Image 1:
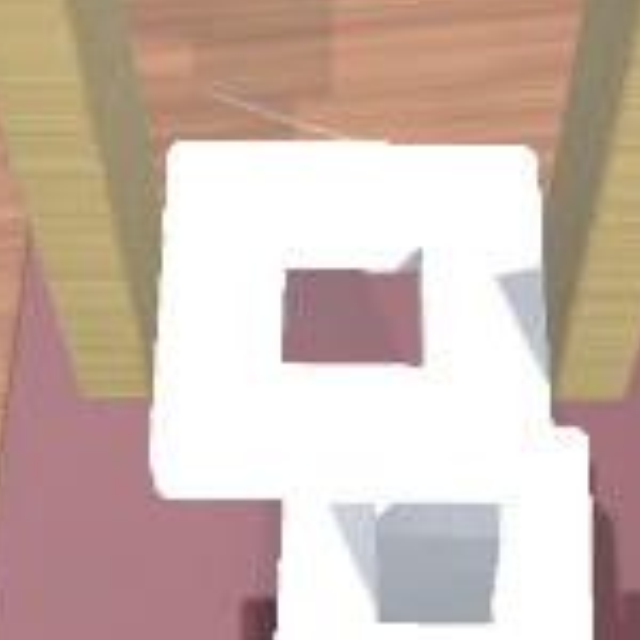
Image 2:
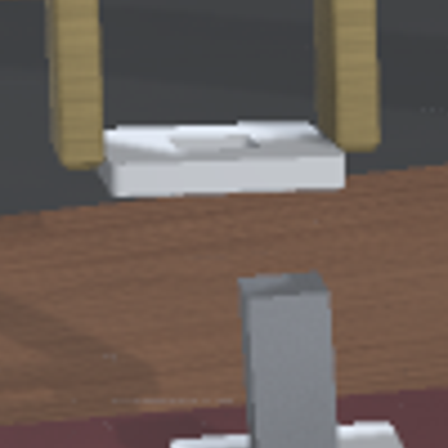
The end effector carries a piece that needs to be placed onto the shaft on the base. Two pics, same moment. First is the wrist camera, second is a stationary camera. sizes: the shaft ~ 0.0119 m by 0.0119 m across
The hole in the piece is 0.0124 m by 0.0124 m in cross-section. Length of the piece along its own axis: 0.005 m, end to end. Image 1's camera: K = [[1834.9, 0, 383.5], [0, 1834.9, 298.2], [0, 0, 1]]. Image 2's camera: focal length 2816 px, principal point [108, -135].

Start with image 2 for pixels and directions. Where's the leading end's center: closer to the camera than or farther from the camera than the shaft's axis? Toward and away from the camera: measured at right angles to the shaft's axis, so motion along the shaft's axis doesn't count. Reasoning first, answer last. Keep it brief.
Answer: Image 2: leading end at [214, 174], shaft at [283, 284]
Image 1: leading end at [351, 328], shaft at [439, 476]
Let g be the gap along the axis, d the offset away from image 2's camera, and s the offset to the right in image 2
s ≈ -9.1 mm
In image 2 it looks 16.8 mm out along the axis: 0.97 g + 0.26 d = 16.8
In image 1 it looks 12.9 mm out along the axis: 0.36 g + 0.93 d - 0.07 s = 12.9
Solving: g = 15.4 mm, d = 7.2 mm
Answer: farther
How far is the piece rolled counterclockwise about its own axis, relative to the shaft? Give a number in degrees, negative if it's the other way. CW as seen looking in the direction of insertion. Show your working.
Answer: Across its leading end, its midline runs from [100, 178] to [326, 170]
Matched to the shaft, that would run from [100, 178] to [327, 170]
So it's rolled about 2° counterclockwise
Answer: 2
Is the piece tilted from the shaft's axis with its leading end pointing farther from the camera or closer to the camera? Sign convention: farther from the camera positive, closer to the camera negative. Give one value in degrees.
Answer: -3
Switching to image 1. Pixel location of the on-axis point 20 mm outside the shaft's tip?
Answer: [443, 391]
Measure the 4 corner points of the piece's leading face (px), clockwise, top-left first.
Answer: [172, 168], [530, 175], [548, 504], [152, 500]
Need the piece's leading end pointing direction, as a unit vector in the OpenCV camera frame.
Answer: [-0.04, 0.50, 0.87]
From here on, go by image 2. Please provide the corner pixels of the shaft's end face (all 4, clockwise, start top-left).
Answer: [238, 278], [317, 271], [329, 292], [247, 298]
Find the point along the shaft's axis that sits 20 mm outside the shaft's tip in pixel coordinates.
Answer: [274, 151]
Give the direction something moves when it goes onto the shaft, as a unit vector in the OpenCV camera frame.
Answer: [0.07, 0.99, 0.11]
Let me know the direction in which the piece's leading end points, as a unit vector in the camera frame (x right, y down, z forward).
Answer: [0.02, 1.00, 0.06]
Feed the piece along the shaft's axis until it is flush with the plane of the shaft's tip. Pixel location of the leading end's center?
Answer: [220, 276]
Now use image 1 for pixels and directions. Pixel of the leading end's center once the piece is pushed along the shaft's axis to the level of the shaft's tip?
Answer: [355, 398]
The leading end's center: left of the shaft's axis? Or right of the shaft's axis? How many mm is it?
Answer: left, 8.0 mm
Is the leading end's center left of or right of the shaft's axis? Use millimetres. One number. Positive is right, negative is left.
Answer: -8.0
